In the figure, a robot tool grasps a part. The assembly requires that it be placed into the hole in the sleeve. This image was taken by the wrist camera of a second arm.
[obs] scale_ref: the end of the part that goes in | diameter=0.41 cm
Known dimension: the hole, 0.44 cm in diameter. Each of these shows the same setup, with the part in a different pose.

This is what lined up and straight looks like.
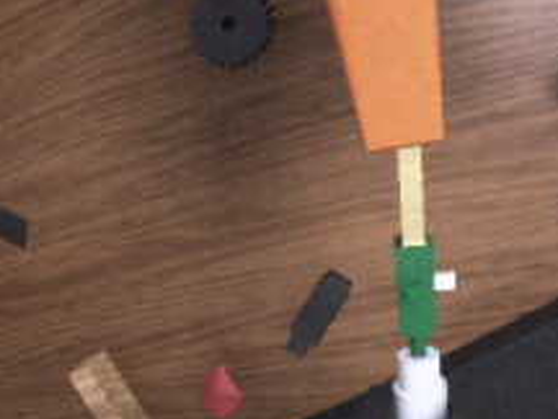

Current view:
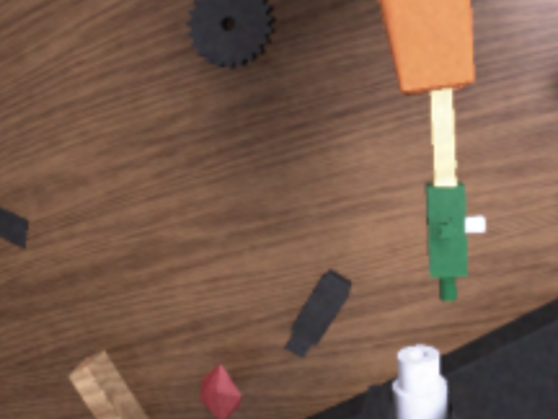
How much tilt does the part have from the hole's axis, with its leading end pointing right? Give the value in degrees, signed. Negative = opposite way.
0
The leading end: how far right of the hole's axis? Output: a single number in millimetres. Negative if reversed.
7.5
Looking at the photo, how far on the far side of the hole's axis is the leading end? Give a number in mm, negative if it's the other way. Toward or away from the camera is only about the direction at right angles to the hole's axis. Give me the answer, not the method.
6.2
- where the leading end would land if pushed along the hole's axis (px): (449, 342)

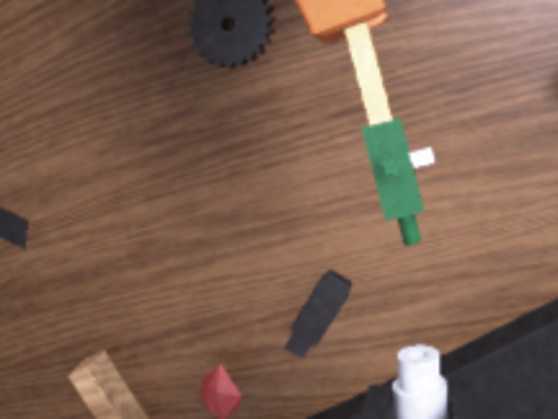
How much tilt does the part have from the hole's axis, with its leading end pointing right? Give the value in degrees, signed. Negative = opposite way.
11
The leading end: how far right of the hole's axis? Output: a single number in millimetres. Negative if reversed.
-0.2
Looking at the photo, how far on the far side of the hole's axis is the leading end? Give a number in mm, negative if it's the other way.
1.4
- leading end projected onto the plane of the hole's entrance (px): (417, 352)

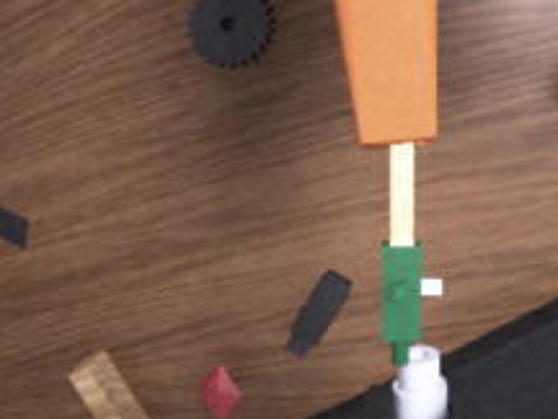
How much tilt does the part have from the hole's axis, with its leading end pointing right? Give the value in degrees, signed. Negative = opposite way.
-3
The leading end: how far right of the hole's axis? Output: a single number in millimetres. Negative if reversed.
-4.2
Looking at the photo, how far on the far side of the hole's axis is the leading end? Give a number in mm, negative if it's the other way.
-5.4
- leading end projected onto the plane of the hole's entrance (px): (400, 365)

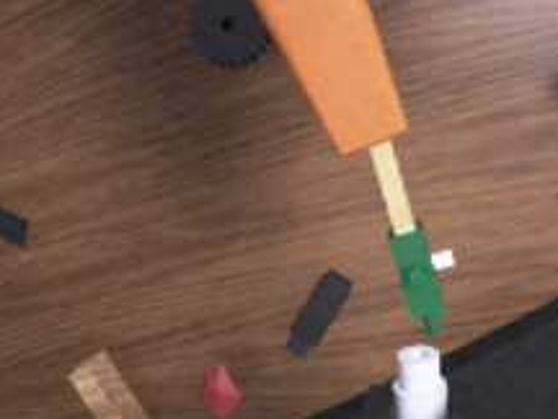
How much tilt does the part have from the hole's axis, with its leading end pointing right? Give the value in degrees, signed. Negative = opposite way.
13
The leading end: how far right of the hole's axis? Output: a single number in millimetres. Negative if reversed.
4.2
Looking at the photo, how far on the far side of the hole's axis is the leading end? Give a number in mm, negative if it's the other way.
9.3
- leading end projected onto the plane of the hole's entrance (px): (435, 337)

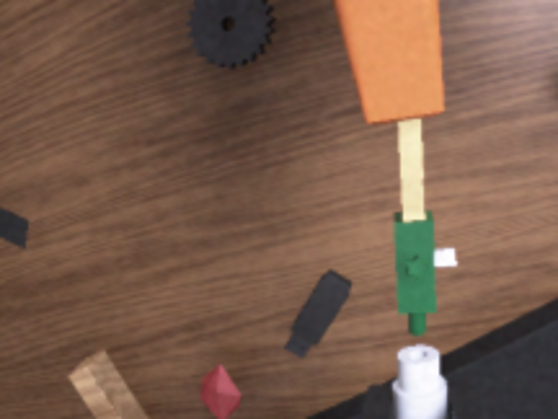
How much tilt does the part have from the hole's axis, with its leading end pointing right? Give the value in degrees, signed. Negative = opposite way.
0
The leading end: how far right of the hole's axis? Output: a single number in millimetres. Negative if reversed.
0.0
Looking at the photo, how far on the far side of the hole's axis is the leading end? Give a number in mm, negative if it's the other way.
-0.1
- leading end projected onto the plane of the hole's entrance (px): (418, 354)

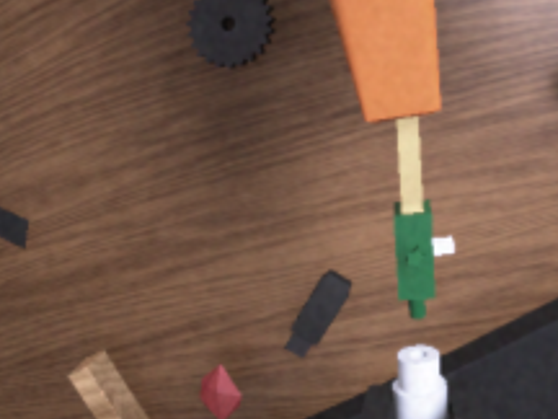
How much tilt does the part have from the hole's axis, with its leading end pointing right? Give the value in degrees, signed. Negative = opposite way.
0
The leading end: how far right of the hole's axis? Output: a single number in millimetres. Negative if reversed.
0.2
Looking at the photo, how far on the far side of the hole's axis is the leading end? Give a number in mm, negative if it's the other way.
7.5
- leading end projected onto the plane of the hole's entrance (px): (418, 341)

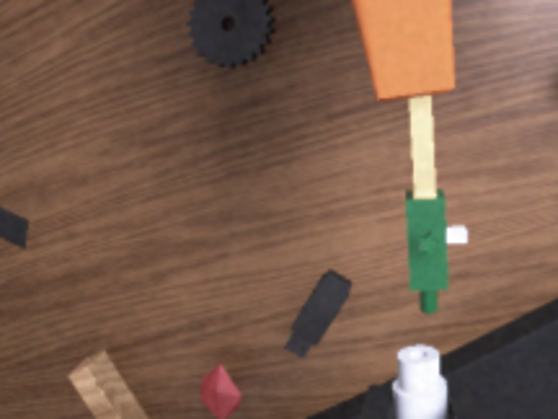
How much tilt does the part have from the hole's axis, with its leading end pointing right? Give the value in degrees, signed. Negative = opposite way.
0
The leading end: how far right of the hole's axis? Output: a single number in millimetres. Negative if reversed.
2.9
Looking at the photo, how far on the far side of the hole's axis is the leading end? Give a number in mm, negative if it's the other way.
1.9
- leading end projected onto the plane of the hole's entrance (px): (430, 350)
